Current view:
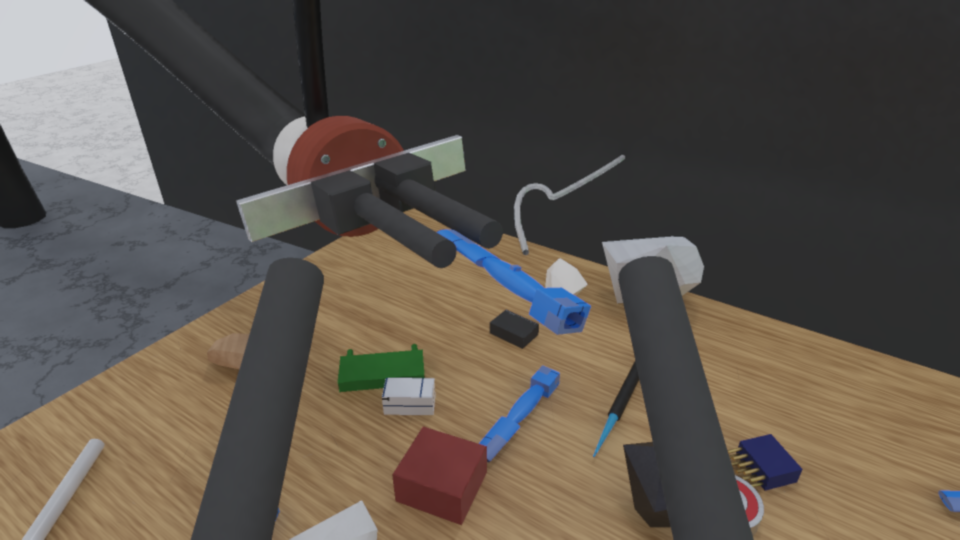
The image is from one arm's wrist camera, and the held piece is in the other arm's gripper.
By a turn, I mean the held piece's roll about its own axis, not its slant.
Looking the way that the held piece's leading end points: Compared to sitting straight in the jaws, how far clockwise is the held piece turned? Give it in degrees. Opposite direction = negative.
-22
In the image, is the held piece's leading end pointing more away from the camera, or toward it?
toward
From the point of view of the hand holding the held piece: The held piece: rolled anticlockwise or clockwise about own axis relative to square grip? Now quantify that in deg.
22° anticlockwise
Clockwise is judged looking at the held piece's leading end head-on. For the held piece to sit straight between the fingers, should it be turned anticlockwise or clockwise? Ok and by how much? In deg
22° anticlockwise
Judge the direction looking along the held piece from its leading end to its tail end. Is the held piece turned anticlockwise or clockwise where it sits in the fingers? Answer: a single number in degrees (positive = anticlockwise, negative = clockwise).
-22
